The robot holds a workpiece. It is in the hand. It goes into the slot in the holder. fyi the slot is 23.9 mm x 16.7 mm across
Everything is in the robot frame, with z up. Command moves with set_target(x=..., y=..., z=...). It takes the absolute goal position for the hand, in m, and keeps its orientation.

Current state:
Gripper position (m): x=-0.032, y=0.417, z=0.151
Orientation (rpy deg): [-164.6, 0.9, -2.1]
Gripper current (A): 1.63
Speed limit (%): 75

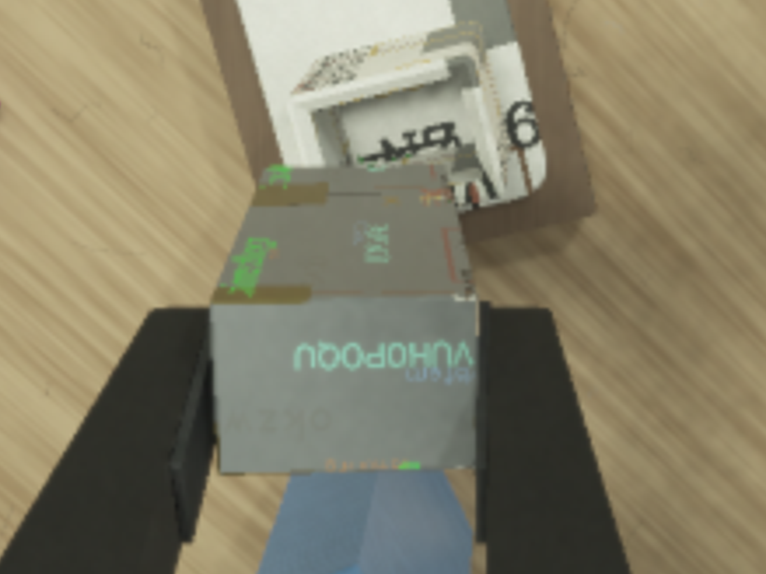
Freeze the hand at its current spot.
set_target(x=-0.032, y=0.417, z=0.151)
